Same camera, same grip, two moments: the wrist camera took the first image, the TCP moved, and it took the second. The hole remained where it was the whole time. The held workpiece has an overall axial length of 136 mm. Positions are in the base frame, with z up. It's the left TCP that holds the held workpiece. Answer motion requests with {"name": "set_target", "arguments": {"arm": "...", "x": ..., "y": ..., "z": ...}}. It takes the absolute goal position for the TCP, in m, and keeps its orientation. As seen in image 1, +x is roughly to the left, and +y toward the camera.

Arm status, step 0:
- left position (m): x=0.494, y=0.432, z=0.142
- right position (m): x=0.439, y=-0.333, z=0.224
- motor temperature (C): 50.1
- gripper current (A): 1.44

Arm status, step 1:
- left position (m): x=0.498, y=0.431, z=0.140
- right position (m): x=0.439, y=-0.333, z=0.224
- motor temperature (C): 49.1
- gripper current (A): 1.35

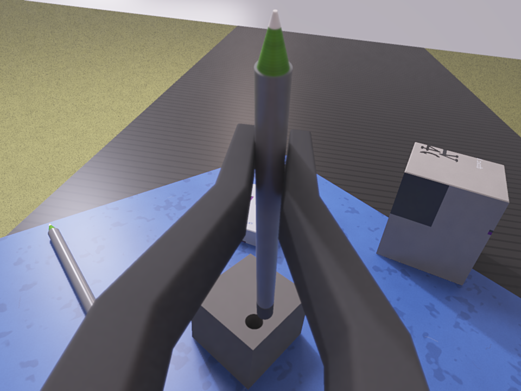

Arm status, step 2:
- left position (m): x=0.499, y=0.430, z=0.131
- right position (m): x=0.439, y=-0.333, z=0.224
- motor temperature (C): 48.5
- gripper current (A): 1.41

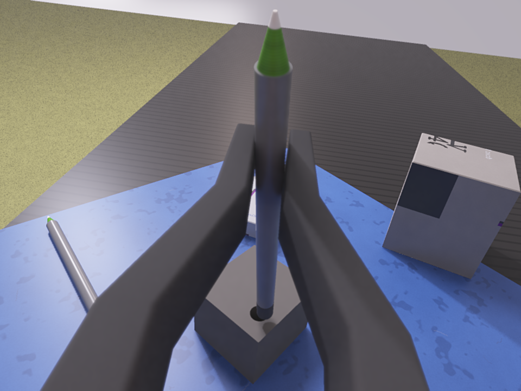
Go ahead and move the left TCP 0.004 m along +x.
{"name": "set_target", "arguments": {"arm": "left", "x": 0.503, "y": 0.430, "z": 0.131}}
